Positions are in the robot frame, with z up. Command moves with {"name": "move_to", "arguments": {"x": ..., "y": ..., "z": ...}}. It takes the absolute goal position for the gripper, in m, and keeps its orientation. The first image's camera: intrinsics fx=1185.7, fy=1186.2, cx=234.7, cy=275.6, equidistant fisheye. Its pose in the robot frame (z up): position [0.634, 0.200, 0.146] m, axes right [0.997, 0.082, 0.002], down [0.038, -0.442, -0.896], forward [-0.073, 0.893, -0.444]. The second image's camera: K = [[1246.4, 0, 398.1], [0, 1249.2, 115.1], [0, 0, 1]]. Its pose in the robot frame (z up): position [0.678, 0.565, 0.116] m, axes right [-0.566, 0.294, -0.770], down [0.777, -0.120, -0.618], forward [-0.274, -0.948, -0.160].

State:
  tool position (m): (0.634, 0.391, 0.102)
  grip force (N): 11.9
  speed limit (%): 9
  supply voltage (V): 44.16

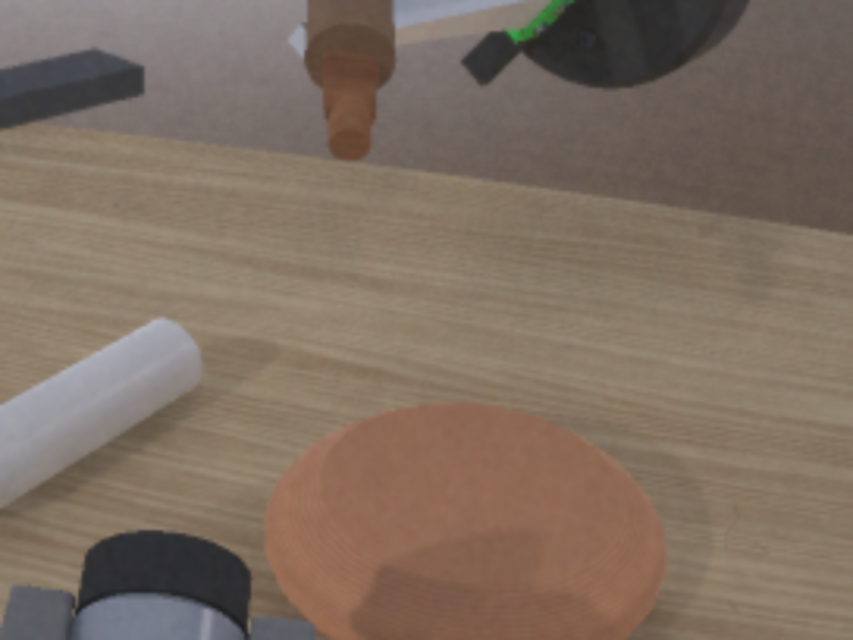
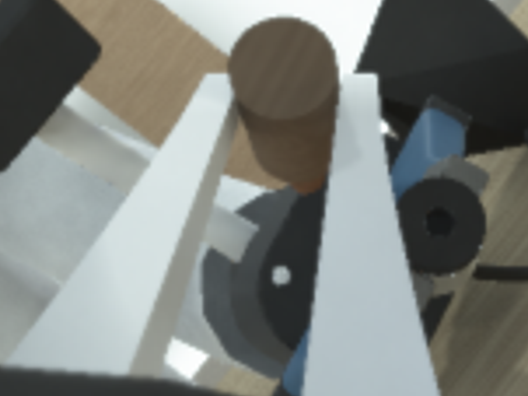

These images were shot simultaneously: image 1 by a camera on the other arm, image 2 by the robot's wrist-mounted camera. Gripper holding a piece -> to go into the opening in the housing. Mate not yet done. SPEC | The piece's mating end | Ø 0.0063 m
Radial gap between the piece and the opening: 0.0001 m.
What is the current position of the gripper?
(0.634, 0.391, 0.102)
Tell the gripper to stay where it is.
{"name": "move_to", "arguments": {"x": 0.634, "y": 0.391, "z": 0.102}}
